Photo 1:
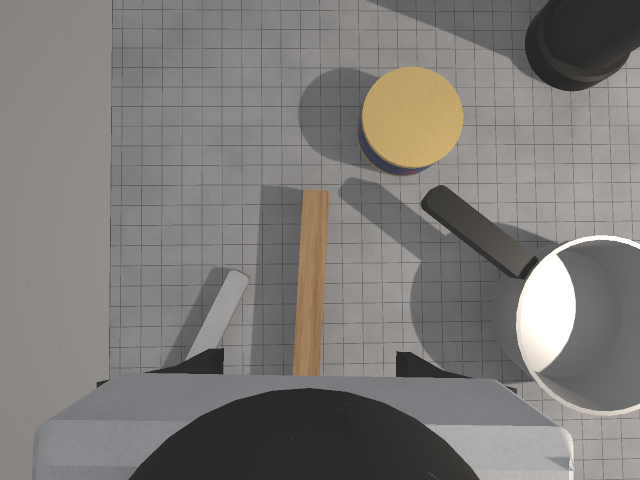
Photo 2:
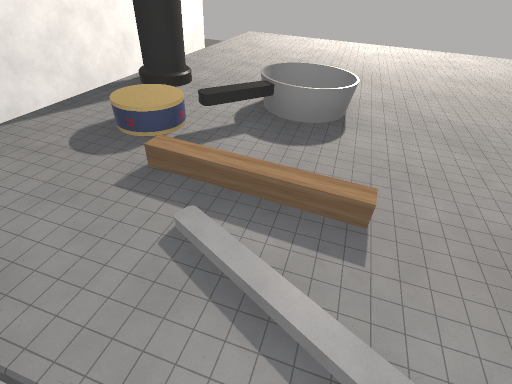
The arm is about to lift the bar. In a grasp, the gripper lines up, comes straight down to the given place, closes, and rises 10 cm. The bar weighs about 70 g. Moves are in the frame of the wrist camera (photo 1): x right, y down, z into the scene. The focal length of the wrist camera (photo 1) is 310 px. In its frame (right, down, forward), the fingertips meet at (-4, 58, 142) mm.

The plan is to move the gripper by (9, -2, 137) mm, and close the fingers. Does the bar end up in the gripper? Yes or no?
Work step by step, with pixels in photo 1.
Open fingertips: (281, 301) and (368, 302)
Their height above the table: 8 mm
Way in: clear.
The fingers overlap it by 16 mm from their tips.
Width at the pads: 22 mm
Once gripped, the pads press on it head-on.
Weight: about 70 g
Center of mass: (309, 310), 7 mm horizontally from the middle of where it's gripped
The pads can hold that.
Answer: Yes
